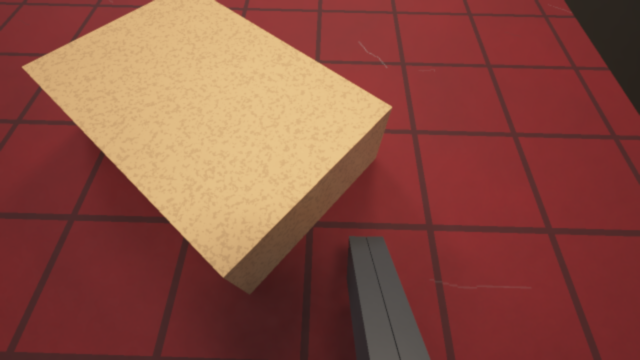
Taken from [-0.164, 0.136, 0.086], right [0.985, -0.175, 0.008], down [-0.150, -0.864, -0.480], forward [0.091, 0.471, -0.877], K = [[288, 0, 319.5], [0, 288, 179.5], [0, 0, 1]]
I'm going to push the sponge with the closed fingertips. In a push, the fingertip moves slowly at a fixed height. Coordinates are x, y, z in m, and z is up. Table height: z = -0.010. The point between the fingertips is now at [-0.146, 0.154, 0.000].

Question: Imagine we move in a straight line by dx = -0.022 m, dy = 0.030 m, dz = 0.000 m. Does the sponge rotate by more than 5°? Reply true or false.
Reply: false

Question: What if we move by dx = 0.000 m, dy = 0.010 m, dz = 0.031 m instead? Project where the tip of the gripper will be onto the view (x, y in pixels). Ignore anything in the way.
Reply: [372, 176]

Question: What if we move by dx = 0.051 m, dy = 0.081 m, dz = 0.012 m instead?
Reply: [440, 31]

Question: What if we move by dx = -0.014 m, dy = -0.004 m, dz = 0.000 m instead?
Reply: [321, 278]

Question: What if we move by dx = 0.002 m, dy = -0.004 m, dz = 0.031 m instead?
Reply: [401, 240]
